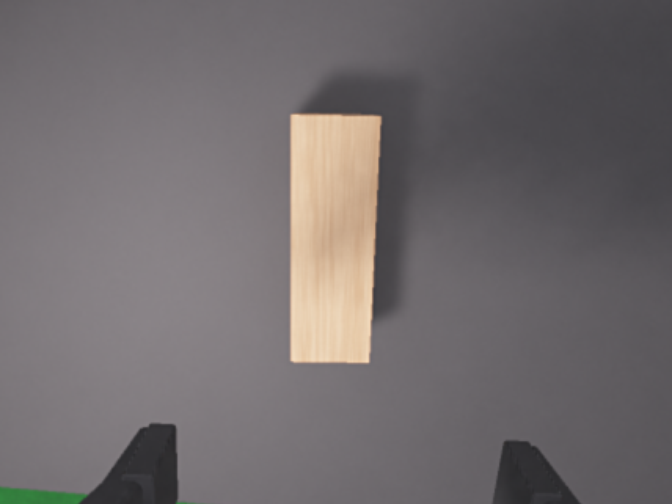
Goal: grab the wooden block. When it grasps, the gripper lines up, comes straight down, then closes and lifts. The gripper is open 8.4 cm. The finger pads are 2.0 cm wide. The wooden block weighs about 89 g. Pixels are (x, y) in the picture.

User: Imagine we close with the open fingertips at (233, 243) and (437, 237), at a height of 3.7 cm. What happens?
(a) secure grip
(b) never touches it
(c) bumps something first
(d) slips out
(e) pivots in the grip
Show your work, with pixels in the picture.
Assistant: Way in: clear.
The fingers overlap it by 0.7 cm from their tips.
Width at the pads: 3.4 cm
Once gripped, the pads press on it head-on.
Weight: about 89 g
Center of mass: (331, 236), 0.1 cm horizontally from the middle of where it's gripped
The pads can hold that.
Answer: a
